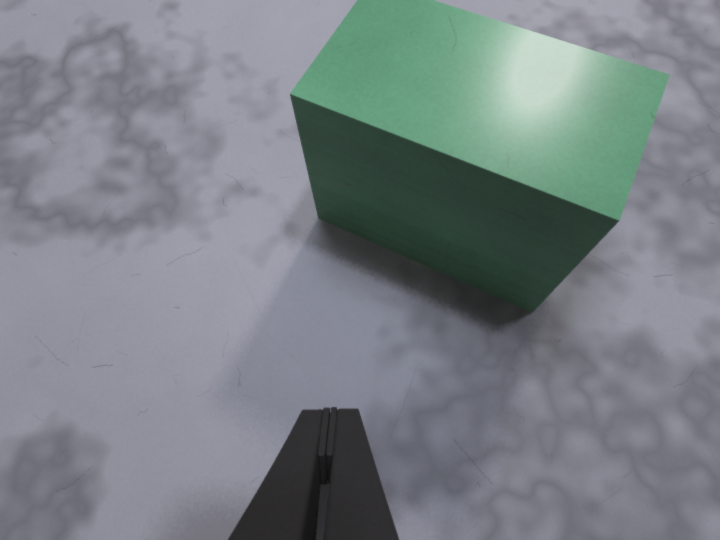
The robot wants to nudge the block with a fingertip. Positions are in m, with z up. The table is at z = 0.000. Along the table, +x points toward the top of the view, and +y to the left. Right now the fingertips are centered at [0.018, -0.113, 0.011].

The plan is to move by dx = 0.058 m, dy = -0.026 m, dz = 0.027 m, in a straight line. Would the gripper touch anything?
Yes.
